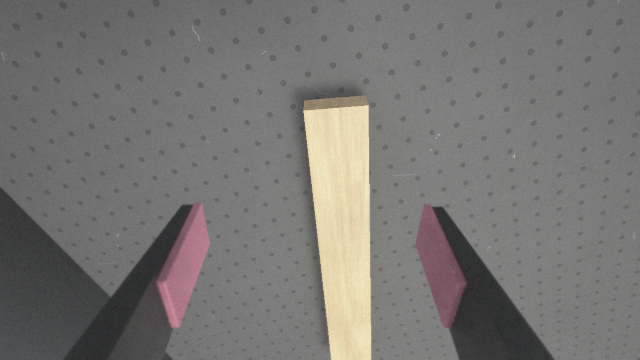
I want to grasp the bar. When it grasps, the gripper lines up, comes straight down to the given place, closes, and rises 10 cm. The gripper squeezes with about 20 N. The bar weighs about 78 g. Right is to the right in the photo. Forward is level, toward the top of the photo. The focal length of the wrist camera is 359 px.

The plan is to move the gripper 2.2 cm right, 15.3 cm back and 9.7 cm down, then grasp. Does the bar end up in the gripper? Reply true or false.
true

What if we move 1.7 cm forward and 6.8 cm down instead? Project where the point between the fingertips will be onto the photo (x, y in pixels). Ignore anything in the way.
(313, 100)

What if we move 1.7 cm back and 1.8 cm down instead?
(313, 227)

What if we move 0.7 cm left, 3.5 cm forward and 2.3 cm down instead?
(290, 96)

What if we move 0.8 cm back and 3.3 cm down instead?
(313, 188)

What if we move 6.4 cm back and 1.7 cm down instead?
(314, 308)

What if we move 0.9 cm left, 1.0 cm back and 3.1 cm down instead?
(292, 195)

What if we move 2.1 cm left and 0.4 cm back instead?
(249, 234)
